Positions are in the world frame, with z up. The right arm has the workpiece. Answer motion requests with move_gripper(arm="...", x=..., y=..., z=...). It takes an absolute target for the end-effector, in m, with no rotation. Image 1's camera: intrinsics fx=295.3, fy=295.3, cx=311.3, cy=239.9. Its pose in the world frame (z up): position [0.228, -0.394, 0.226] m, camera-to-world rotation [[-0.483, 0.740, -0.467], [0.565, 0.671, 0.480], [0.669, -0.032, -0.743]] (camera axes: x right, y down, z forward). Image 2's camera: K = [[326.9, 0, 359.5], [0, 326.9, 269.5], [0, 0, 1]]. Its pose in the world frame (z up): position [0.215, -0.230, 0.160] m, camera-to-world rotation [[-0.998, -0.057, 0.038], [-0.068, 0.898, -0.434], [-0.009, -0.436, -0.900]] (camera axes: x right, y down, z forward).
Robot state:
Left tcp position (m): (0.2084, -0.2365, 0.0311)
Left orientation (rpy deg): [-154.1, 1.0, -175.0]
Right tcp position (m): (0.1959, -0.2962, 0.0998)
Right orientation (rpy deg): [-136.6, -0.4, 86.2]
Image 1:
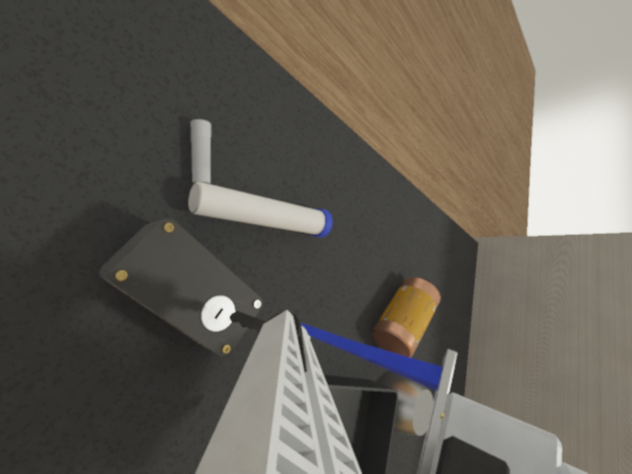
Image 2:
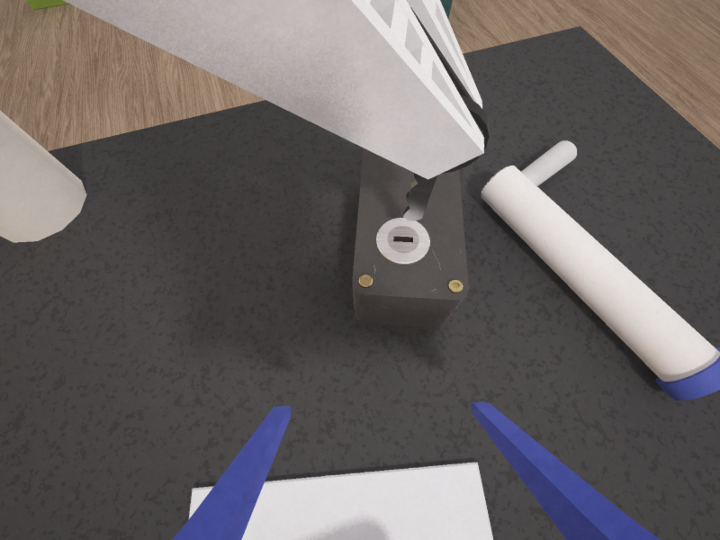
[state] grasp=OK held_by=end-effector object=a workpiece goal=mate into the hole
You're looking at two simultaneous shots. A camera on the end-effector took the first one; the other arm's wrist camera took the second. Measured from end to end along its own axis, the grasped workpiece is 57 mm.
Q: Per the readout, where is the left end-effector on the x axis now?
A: 0.2084

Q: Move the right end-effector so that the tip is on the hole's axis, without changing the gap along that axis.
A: move_gripper(arm="right", x=0.1972, y=-0.2963, z=0.0998)

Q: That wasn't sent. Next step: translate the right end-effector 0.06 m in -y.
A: move_gripper(arm="right", x=0.1959, y=-0.3562, z=0.0998)
